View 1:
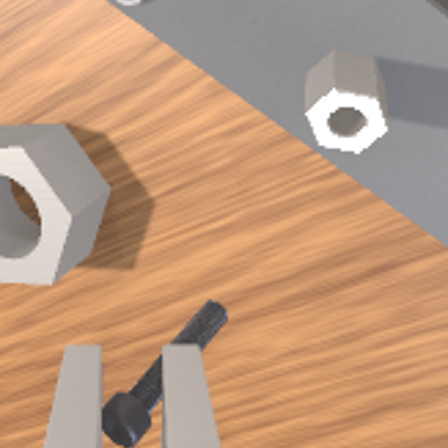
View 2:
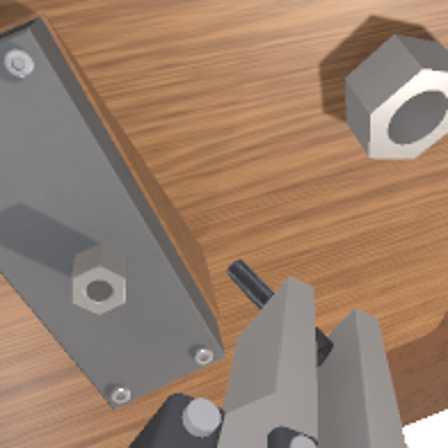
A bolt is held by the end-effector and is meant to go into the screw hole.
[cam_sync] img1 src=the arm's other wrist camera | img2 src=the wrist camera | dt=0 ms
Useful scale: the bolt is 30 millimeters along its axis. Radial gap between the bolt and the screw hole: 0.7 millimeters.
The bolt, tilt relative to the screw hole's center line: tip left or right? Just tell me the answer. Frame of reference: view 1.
Right
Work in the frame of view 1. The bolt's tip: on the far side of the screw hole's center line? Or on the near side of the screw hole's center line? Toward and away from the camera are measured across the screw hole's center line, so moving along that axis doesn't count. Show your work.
View 1: tip at (217, 310), screw hole at (347, 122)
View 2: tip at (235, 267), screw hole at (98, 291)
Let g be the gap along the axis, d the offset away from view 1's camera, and s the offset to the right in view 1
s ≈ -21.6 mm
In view 1 it looks 32.7 mm out along the axis: 0.62 g + 0.78 d + 0.07 s = 32.7
In view 2 it looks -6.8 mm out along the axis: 0.53 g - 0.81 d - 0.24 s = -6.8
Solving: g = 20.1 mm, d = 27.9 mm
=> Far side
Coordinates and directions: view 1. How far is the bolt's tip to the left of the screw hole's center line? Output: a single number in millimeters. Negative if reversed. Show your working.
Tip at (217, 310), screw hole at (347, 122)
Gap along the axis ≈ 20.0 mm
Pushed straight in, it lands at (225, 231)
Its miss has a component of 117.7 px left
Scale that way ≈ 5.46 px/mm
Offset = 117.7 / 5.46 = 21.6 mm
=> +21.6
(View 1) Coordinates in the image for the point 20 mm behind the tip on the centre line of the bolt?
(152, 387)
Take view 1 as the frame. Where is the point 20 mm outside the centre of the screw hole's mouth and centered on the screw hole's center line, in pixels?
(350, 200)
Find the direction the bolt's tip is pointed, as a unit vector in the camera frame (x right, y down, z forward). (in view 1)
[0.59, -0.46, 0.66]
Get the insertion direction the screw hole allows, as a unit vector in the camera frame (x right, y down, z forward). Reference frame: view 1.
[0.14, -0.55, 0.83]
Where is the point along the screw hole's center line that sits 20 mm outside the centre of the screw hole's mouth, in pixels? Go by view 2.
(95, 339)
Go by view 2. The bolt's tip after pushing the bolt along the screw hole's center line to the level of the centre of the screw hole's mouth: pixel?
(222, 229)
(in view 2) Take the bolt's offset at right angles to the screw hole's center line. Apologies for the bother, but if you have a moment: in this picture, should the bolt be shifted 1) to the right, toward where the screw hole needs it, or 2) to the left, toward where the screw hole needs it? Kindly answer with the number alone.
2
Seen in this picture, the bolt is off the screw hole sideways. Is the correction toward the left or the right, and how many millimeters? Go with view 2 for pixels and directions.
Toward the left, 32.3 mm
